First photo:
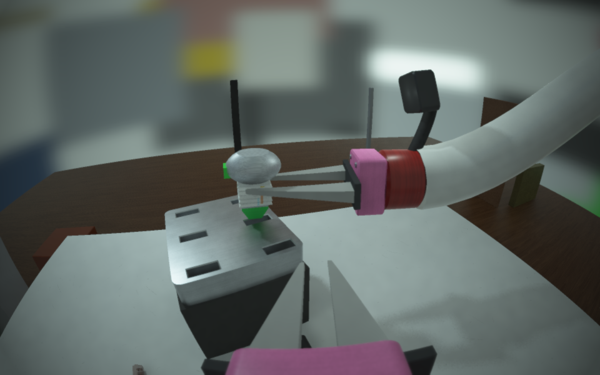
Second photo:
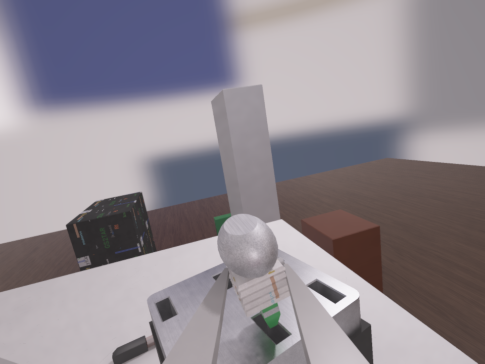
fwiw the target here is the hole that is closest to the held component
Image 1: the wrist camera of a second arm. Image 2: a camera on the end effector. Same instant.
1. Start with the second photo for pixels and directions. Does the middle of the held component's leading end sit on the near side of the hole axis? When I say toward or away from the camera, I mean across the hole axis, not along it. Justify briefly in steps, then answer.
The second photo: tip at (269, 319), hole at (270, 325)
The first photo: tip at (255, 217), hole at (257, 219)
Let g be the gap along the axis, d the offset away from the second photo's camera, and s the offset to the right in the second photo
s ≈ 0.4 mm
In the second photo it looks 3.9 mm out along the axis: 0.74 g + 0.67 d = 3.9
In the first photo it looks -2.7 mm across the axis (right is positive): -0.98 d + 0.21 s = -2.7
Solving: g = 2.7 mm, d = 2.8 mm
Final answer: No
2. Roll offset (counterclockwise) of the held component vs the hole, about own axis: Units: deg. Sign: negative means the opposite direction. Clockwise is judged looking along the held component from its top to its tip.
-14
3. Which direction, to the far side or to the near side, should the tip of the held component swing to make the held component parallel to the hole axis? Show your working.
Tip at (269, 319)
50 mm back along its center line: (251, 261)
If it were straight, that would be at (259, 256)
The difference has a component of 2.9 px to the near side
At about 0.76 px/mm, that's 2.9 / 0.76 = 3.8 mm
Its top leans asin(3.8 / 50) = 4° that way, so its tip points to the far side
Final answer: Near side
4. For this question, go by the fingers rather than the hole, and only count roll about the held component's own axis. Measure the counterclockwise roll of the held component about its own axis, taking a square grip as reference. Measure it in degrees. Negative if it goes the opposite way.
19
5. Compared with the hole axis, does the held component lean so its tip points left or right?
Right
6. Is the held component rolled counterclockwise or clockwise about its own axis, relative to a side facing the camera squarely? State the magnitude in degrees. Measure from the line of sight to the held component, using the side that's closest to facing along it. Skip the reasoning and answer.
Counterclockwise, 10 degrees
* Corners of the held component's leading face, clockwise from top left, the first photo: (248, 216), (261, 215), (261, 218), (248, 219)
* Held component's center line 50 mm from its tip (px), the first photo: (253, 177)
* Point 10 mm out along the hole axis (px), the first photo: (256, 211)
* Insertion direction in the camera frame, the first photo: [0.01, 0.92, 0.38]
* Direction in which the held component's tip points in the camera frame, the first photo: [-0.07, 0.87, 0.48]
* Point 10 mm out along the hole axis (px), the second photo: (268, 313)
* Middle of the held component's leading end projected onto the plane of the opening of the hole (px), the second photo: (270, 322)
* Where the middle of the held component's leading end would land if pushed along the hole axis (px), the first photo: (255, 219)
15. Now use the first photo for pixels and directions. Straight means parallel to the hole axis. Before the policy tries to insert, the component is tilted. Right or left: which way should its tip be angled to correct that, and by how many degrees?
Right, 3 degrees
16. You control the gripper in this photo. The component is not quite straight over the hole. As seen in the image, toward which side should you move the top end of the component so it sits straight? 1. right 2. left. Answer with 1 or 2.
2
